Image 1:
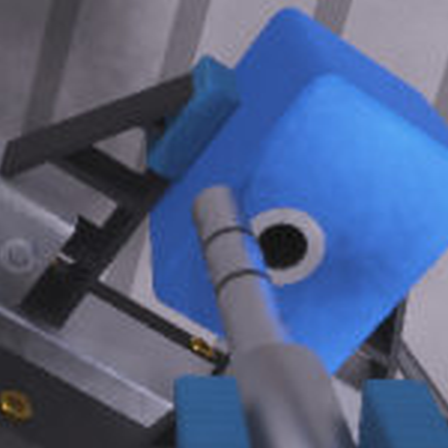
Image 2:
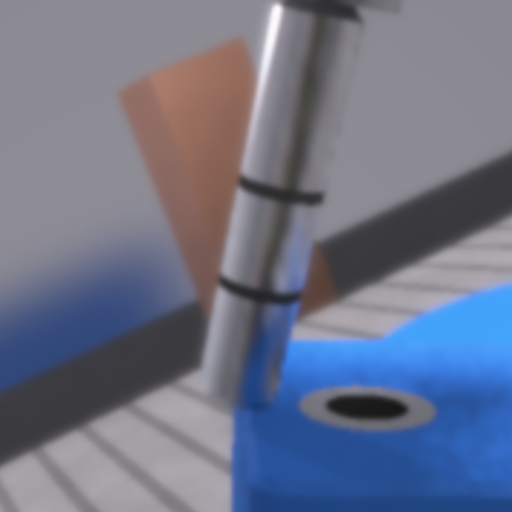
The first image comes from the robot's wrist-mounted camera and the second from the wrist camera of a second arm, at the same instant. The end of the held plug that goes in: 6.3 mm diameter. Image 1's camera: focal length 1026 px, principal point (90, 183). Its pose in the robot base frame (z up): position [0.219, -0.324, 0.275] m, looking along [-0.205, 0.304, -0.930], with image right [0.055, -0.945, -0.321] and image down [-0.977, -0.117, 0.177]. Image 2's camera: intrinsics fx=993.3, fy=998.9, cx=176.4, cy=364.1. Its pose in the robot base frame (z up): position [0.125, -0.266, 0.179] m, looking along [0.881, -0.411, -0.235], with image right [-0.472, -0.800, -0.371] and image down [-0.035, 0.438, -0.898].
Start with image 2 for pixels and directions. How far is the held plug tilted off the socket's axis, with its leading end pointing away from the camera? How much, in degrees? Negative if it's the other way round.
3.7
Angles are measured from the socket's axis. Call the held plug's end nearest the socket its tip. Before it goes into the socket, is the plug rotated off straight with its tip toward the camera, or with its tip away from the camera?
It's rotated with its tip away from the camera.
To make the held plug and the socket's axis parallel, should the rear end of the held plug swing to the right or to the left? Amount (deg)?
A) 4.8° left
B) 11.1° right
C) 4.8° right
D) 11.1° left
D
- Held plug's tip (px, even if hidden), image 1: (215, 203)
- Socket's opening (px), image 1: (281, 246)
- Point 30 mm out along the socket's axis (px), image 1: (325, 392)
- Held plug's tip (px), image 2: (235, 397)
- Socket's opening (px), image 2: (366, 407)
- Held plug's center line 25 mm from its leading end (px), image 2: (306, 74)
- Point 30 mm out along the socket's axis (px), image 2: (388, 0)
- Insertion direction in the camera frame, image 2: [0.00, 0.96, 0.29]
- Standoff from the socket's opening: 0.6 mm
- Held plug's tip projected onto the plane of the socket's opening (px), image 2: (235, 404)
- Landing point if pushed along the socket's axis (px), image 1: (215, 201)
